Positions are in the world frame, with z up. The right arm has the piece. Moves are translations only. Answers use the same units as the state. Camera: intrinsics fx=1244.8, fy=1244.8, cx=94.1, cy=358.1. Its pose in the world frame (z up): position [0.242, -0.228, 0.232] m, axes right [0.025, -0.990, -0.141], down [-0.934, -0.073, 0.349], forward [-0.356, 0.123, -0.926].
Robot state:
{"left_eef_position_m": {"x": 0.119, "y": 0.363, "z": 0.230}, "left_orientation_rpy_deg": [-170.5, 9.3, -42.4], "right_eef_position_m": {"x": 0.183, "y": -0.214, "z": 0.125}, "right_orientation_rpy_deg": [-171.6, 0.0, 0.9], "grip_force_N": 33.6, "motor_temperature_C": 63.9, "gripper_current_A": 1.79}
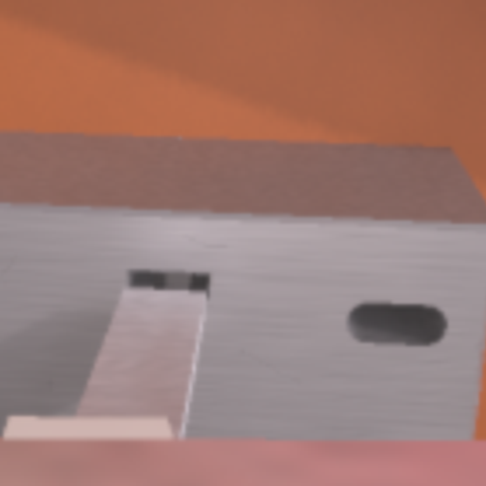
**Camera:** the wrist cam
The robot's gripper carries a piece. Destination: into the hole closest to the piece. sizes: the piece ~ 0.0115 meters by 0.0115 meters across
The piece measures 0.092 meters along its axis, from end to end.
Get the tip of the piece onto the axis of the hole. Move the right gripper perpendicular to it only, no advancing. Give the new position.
{"x": 0.183, "y": -0.214, "z": 0.125}
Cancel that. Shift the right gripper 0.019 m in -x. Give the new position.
{"x": 0.164, "y": -0.214, "z": 0.125}
